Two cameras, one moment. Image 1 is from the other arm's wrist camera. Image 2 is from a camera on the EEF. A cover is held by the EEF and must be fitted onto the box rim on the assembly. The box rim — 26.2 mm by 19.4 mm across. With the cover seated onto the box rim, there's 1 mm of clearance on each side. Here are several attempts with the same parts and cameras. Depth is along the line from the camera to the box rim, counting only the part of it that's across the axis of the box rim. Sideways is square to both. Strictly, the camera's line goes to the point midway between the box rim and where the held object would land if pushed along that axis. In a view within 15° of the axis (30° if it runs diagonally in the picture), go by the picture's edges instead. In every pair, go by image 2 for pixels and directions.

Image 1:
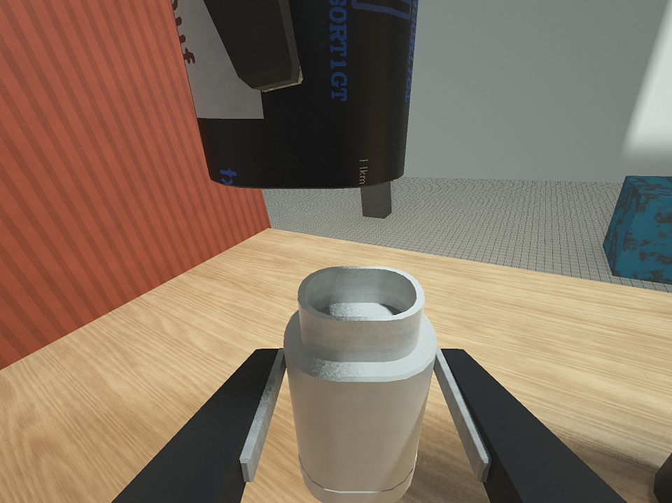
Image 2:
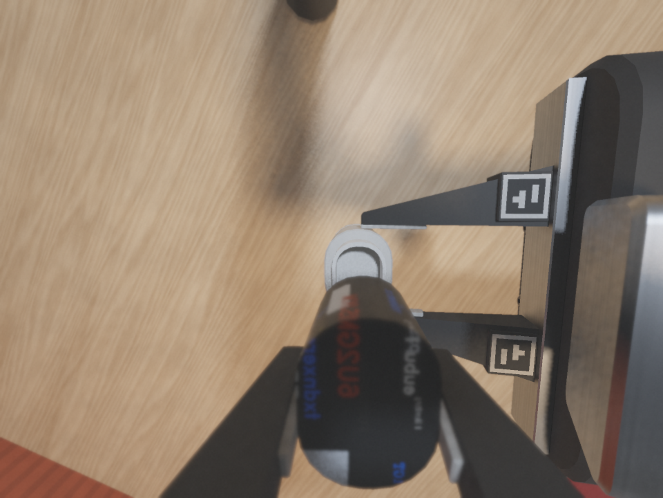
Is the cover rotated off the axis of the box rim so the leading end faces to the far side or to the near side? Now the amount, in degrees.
0.0°
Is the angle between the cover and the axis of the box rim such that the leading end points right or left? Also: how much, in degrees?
0.5° right
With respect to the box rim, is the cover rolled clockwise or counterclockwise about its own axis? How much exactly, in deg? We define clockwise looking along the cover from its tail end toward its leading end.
0.1° counterclockwise
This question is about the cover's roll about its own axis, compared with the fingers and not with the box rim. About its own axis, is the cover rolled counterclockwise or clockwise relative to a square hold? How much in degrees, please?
0.0°

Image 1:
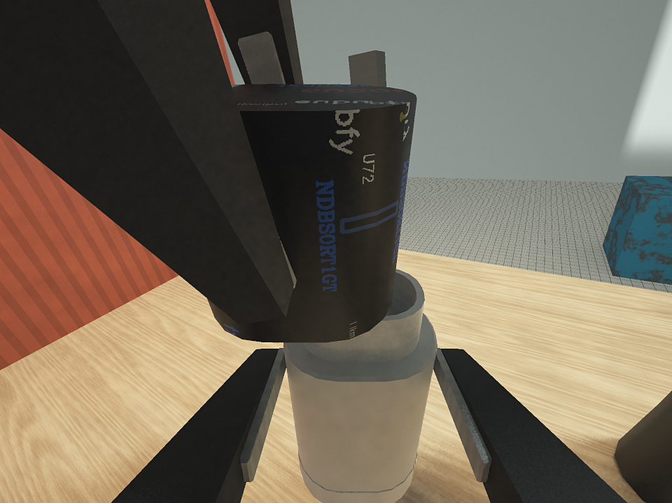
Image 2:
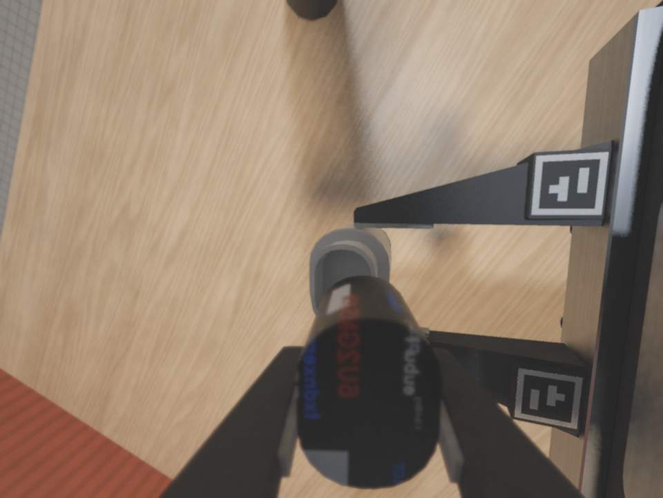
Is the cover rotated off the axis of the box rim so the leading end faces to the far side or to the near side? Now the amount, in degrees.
3.0° to the far side
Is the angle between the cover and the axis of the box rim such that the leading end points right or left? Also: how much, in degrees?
7.1° left
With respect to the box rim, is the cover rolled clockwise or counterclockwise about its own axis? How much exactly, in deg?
0.0°
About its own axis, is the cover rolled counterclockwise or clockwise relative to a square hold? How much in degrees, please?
0.0°
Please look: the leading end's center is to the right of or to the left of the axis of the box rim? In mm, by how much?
10.0 mm right

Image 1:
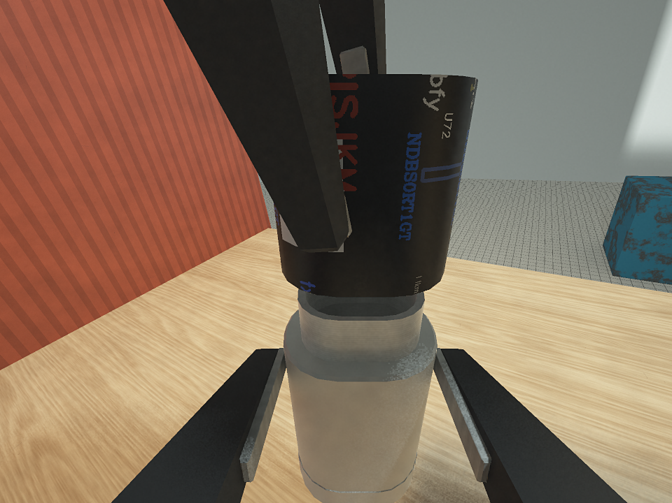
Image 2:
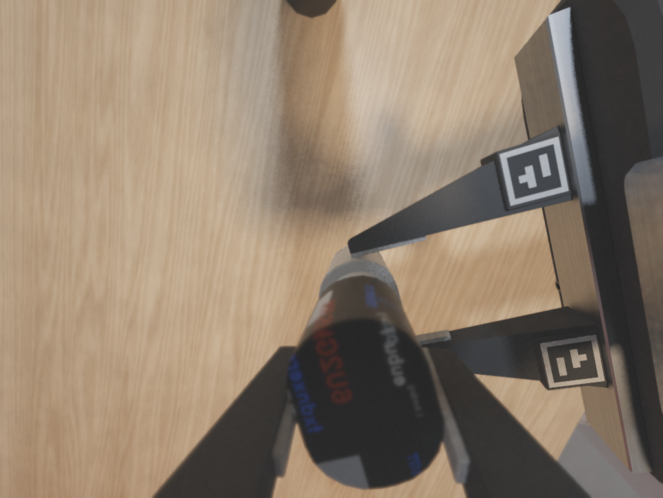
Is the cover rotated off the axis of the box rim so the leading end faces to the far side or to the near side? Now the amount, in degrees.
0.0°
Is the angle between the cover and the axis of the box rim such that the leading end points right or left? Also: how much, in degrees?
0.4° right
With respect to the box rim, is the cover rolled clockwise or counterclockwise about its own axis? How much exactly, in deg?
0.0°
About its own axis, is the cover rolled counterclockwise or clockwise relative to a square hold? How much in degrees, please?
15.9° counterclockwise
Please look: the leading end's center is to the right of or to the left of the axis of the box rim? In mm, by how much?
0.2 mm left

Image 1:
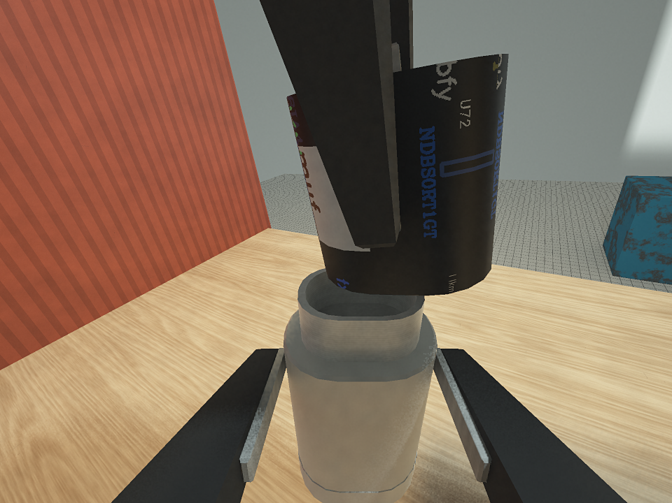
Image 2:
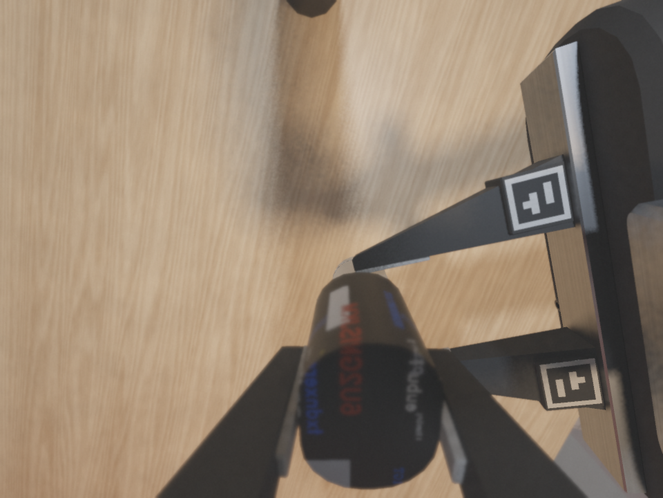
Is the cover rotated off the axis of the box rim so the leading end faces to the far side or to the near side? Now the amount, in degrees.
8.9° to the near side
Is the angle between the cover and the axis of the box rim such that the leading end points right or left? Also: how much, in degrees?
1.5° left
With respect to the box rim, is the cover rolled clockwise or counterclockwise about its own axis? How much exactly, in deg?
14.7° clockwise
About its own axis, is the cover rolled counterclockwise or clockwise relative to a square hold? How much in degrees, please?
0.2° clockwise
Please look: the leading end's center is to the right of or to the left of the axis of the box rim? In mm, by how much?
1.6 mm left

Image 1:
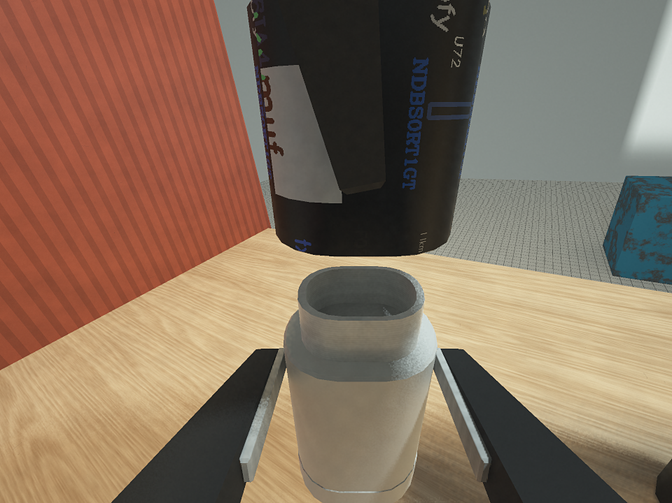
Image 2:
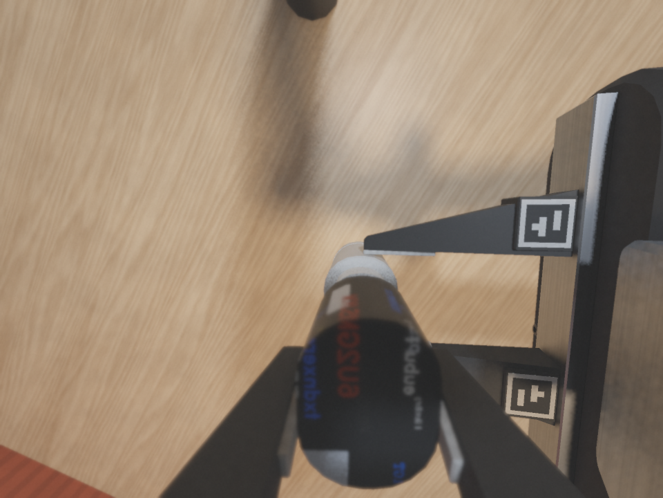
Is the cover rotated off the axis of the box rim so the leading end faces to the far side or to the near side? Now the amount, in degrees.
0.0°
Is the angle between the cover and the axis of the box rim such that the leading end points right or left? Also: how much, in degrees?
0.0°
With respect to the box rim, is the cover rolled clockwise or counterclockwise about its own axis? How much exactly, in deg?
0.0°
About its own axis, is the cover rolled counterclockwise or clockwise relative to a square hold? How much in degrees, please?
0.0°
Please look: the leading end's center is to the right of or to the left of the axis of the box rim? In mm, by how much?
0.0 mm
